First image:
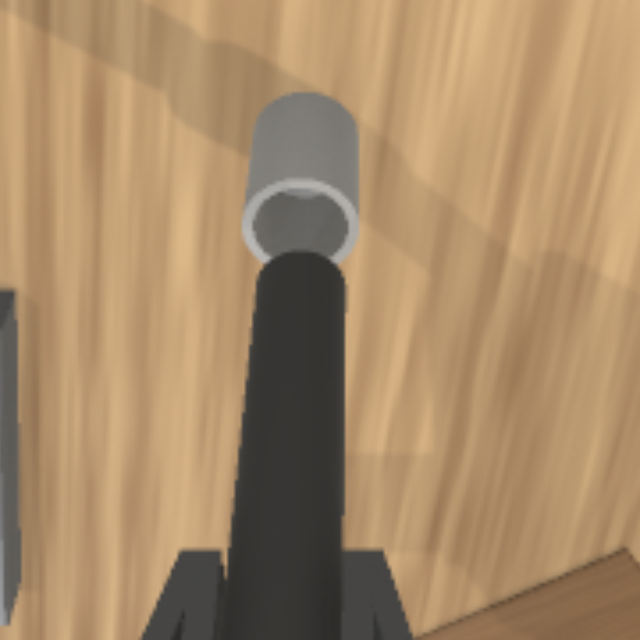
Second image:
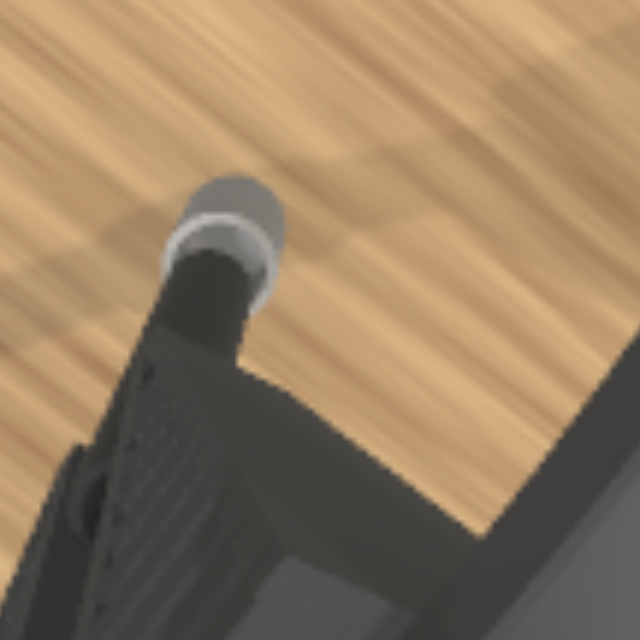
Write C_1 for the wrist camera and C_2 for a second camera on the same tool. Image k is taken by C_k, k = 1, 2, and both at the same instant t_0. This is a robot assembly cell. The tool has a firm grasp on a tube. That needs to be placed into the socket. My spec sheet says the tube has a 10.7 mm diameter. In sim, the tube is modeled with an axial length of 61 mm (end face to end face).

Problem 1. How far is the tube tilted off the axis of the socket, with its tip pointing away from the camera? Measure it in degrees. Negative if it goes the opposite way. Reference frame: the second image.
-0.1
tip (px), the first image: [301, 286]
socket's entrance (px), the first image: [300, 227]
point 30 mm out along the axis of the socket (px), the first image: [290, 395]
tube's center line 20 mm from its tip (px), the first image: [294, 408]
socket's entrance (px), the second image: [219, 268]
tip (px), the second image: [208, 292]
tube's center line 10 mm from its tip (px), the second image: [199, 318]
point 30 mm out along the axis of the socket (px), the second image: [193, 346]
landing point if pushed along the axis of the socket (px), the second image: [218, 263]
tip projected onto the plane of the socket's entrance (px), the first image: [304, 224]
